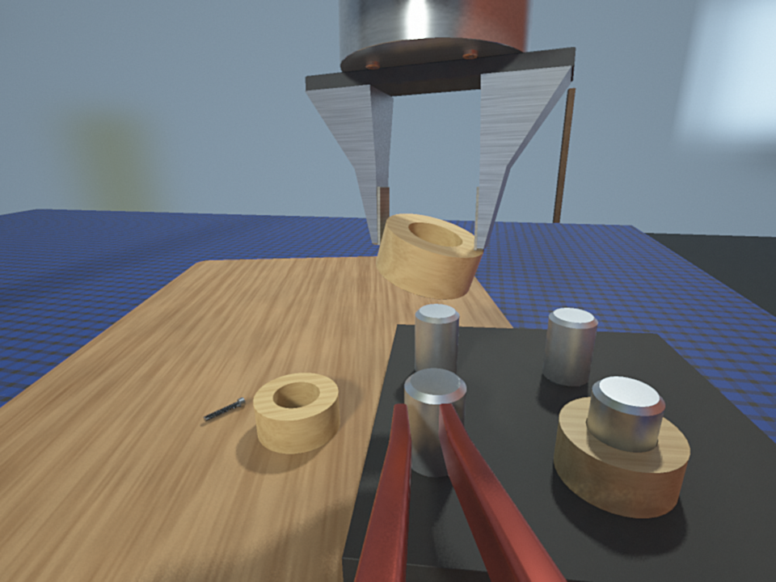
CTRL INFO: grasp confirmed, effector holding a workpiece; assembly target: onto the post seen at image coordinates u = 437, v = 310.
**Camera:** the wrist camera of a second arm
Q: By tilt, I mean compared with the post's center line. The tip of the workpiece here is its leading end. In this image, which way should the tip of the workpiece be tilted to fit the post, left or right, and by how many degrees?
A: Right, 15.7 degrees
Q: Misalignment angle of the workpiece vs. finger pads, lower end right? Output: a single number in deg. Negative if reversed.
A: -18.8
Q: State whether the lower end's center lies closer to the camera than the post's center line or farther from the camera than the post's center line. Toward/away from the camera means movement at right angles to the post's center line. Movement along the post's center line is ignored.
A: closer
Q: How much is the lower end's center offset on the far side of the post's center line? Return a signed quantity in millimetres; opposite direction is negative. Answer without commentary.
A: -26
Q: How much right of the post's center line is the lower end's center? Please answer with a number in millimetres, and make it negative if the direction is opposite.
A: -7
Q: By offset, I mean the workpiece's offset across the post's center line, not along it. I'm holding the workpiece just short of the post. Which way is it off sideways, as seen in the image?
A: Left.
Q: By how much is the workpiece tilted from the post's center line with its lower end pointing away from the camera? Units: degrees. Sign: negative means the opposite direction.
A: 7.5
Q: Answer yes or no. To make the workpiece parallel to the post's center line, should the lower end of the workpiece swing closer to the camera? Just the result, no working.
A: yes
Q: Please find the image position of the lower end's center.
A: (422, 273)
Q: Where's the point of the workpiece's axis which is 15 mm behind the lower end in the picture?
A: (433, 240)
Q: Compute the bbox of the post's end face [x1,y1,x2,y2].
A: [419, 304, 455, 317]
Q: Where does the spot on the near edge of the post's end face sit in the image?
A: (437, 317)
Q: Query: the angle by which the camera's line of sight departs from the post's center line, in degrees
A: 67.4°
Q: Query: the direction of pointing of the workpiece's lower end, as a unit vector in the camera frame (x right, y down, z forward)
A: [-0.24, 0.85, 0.46]
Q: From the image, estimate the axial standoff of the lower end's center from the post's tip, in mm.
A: 27 mm
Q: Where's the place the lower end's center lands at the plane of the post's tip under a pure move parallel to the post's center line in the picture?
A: (421, 333)
